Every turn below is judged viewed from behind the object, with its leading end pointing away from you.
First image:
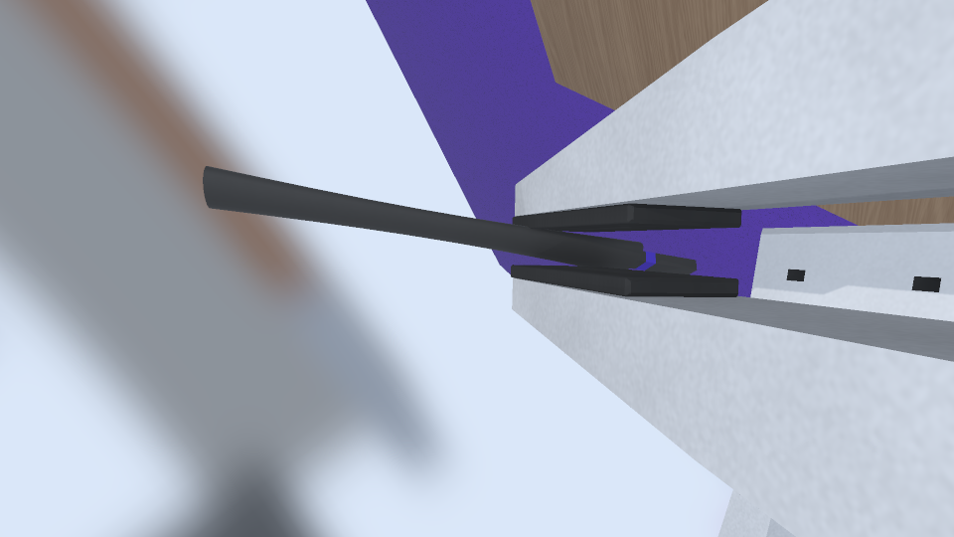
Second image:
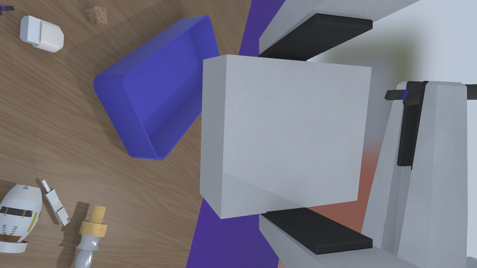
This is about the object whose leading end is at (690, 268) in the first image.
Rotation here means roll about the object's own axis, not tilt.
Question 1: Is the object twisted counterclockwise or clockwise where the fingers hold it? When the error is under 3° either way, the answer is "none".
Counterclockwise
